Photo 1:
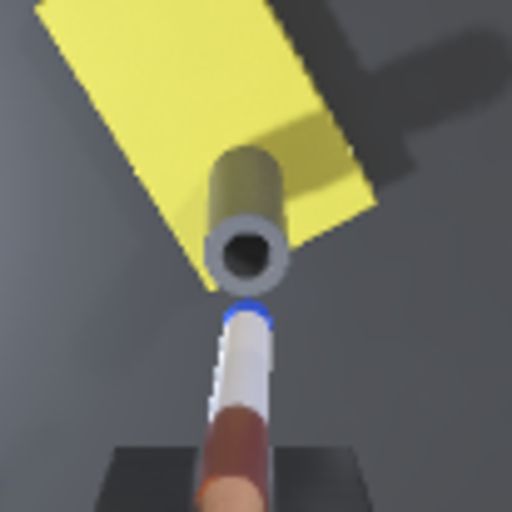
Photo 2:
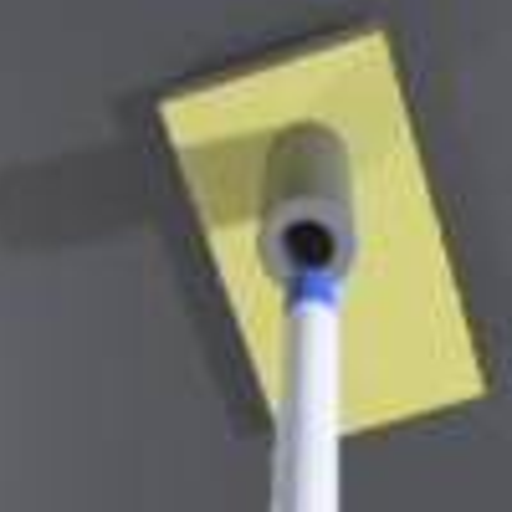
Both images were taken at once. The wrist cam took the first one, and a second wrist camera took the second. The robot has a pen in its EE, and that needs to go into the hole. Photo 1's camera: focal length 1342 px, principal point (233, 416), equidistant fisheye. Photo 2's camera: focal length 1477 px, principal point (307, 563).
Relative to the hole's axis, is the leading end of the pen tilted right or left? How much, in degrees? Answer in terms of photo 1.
Right, 1°
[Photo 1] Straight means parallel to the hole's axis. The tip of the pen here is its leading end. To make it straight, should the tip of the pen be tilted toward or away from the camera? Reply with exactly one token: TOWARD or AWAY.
TOWARD
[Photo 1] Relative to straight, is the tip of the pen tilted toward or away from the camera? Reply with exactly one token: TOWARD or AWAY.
AWAY
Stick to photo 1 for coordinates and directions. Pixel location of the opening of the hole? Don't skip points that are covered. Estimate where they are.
(247, 256)
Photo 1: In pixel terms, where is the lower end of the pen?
(247, 320)
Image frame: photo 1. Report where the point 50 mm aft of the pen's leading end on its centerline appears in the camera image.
(240, 409)
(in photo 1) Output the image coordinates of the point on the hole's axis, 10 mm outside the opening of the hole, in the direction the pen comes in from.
(247, 276)
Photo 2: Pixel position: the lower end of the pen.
(310, 288)
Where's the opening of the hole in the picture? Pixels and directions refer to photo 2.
(306, 247)
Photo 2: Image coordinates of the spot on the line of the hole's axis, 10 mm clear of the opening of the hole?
(306, 269)
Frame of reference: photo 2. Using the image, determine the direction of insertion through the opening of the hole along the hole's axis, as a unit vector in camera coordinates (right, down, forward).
[0.00, -0.51, 0.86]
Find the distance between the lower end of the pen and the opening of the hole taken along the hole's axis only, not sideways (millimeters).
23.6 mm
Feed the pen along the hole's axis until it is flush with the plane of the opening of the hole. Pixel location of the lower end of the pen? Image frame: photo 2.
(310, 233)
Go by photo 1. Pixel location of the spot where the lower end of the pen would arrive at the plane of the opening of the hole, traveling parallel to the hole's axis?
(246, 268)
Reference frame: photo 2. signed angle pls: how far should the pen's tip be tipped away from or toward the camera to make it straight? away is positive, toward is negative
+10°
